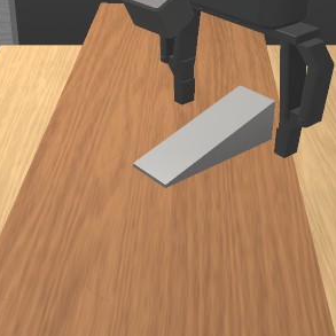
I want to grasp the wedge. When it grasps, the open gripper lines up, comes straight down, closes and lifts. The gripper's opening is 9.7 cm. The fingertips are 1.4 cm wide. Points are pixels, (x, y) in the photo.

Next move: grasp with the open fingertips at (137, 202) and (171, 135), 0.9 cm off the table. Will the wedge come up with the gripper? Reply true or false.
false
